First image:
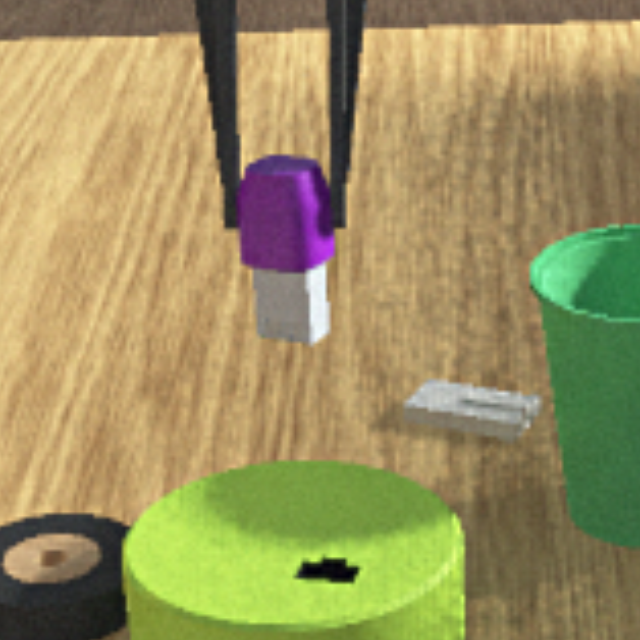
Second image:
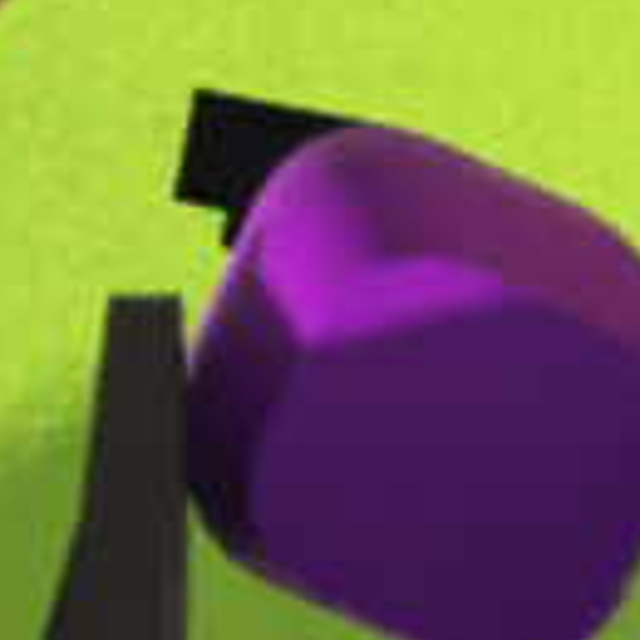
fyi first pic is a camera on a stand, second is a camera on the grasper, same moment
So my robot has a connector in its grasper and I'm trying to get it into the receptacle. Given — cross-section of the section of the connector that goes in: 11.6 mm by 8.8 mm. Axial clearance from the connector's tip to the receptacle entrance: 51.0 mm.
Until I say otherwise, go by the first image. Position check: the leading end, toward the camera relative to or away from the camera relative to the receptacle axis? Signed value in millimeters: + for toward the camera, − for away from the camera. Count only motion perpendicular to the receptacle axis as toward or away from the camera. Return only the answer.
-1.0
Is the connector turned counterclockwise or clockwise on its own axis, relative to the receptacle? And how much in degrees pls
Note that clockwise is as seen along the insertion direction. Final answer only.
clockwise, 13 deg
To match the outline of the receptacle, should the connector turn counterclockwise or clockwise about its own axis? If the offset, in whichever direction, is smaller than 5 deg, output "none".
counterclockwise
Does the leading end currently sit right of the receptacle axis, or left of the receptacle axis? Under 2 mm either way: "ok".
left
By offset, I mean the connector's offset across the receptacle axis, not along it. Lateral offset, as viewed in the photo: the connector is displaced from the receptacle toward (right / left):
Left
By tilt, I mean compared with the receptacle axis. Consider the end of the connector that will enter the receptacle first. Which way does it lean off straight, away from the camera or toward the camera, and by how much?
Toward the camera, 3°
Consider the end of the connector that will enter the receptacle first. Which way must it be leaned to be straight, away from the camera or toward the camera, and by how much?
Away from the camera, 3°
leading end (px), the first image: (293, 335)
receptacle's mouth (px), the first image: (327, 572)
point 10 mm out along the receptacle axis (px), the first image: (324, 528)
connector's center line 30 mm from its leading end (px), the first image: (282, 179)
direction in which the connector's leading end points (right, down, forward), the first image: [0.04, 0.88, 0.47]
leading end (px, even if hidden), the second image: (395, 278)
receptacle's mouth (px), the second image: (281, 163)
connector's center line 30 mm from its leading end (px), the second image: (458, 444)
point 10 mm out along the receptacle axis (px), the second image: (285, 177)
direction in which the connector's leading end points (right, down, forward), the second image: [-0.05, -0.06, 1.00]
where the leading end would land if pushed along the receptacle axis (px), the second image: (344, 174)
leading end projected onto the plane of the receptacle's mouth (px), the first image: (308, 571)
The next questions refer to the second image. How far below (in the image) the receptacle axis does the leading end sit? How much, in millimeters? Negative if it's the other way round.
0.7
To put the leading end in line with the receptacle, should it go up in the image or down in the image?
up
